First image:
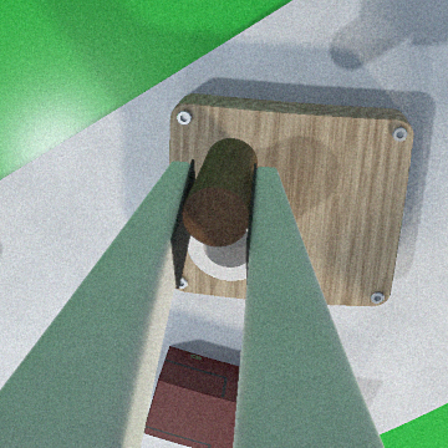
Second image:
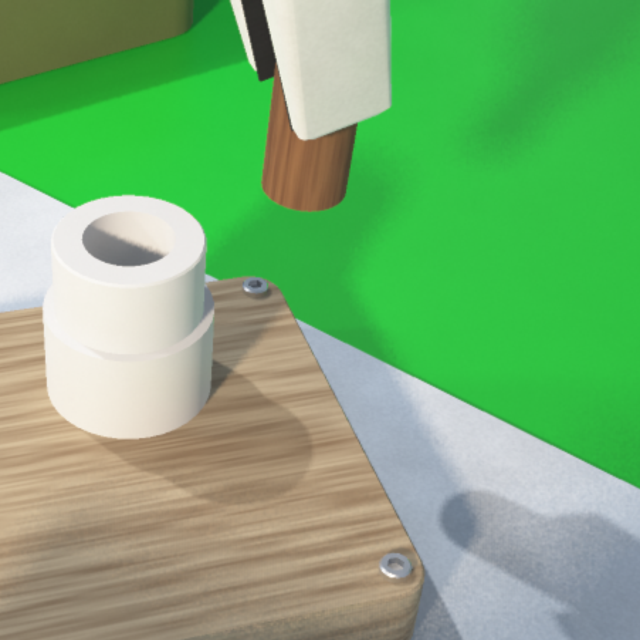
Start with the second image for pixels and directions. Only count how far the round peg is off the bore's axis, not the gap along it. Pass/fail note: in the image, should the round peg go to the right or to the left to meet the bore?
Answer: To the left
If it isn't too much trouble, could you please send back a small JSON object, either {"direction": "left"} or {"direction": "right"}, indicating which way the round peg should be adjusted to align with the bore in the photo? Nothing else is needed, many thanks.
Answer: {"direction": "left"}
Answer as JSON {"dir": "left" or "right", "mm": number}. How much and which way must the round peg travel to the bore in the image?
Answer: {"dir": "left", "mm": 31}
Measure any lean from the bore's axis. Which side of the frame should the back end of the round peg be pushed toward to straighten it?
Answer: Left
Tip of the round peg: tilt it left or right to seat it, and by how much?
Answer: Right by 2°
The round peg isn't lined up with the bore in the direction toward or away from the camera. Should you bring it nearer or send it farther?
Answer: Nearer
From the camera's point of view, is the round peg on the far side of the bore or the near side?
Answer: The far side
